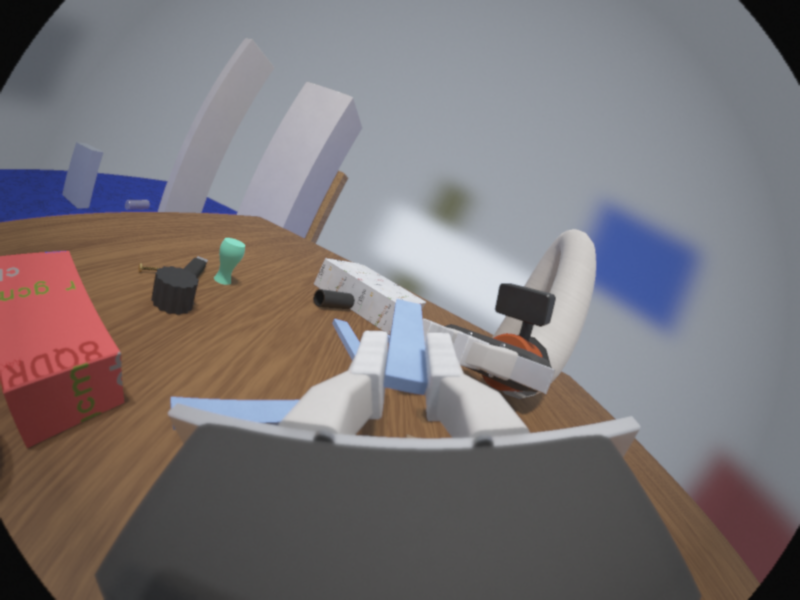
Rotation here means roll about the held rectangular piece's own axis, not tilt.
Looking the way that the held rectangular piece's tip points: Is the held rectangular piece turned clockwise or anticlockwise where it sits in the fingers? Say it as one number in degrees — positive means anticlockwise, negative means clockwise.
-12.1
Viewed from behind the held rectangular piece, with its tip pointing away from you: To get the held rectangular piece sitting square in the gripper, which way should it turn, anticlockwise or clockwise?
anticlockwise
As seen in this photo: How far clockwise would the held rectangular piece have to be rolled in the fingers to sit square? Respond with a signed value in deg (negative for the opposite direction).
-12.1
